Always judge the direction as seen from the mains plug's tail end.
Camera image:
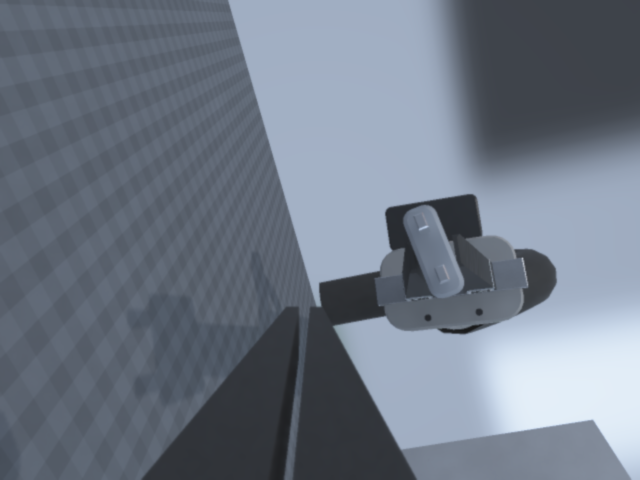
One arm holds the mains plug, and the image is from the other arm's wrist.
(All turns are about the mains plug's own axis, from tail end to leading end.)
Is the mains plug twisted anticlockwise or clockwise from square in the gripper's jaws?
Clockwise
